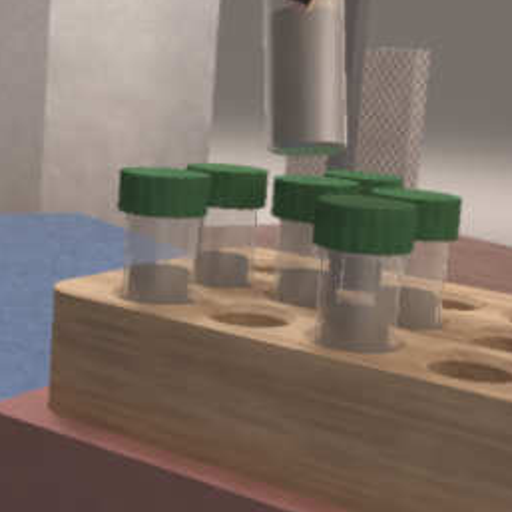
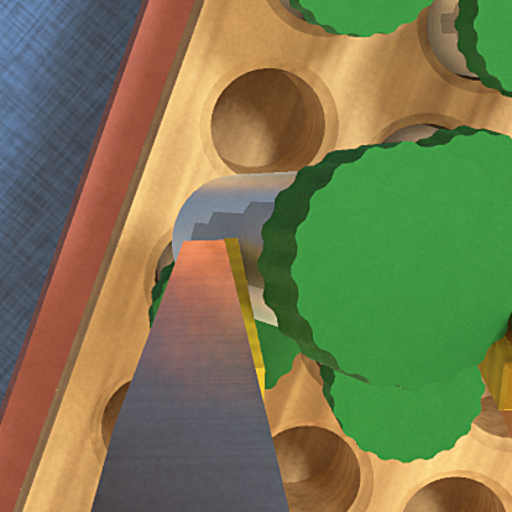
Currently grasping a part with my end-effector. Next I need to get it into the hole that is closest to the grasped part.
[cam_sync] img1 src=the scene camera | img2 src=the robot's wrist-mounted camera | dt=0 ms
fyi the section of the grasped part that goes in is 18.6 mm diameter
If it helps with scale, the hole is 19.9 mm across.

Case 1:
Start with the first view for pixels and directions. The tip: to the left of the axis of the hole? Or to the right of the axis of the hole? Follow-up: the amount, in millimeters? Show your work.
Tip at [306, 151], hole at [249, 314]
Gap along the axis ≈ 42.3 mm
Pushed straight in, it lands at [291, 330]
Its miss has a component of 42.8 px to the right
Scale that way ≈ 4.15 px/mm
Offset = 42.8 / 4.15 = 10.3 mm
So: Right, 10.3 mm
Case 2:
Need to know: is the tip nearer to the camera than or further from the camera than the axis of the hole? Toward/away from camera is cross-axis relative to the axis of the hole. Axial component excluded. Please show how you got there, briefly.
Tip at [306, 151], hole at [249, 314]
Gap along the axis ≈ 42.3 mm
Pushed straight in, it lands at [291, 330]
Its miss has a component of 12.3 px nearer to the camera
Scale that way ≈ 1.04 px/mm
Offset = 12.3 / 1.04 = 11.8 mm
So: Nearer
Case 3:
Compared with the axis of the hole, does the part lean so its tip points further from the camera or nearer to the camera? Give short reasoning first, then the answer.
If it were straight, the part would be seen about 86° from end-on
It's seen about 98° from end-on
Its back end leans 98 - 86 = 12° further from the camera, so its tip points nearer to the camera
So: Nearer
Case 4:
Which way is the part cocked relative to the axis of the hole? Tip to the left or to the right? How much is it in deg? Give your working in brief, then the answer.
Tip at [306, 151]
30 mm back along its center line: [304, 23]
If it were straight, that would be at [317, 19]
The difference has a component of 12.6 px to the left
At about 4.36 px/mm, that's 12.6 / 4.36 = 2.9 mm
Its back end leans asin(2.9 / 30) = 6° that way, so its tip points to the right
So: Right, 6°
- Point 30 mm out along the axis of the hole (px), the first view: [259, 194]
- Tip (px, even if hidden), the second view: [235, 241]
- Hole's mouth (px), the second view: [269, 126]
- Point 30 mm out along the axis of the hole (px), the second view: [293, 144]
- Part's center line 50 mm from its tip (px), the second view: [378, 261]
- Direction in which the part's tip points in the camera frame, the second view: [-0.18, -0.01, 0.98]
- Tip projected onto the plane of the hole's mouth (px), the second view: [212, 198]
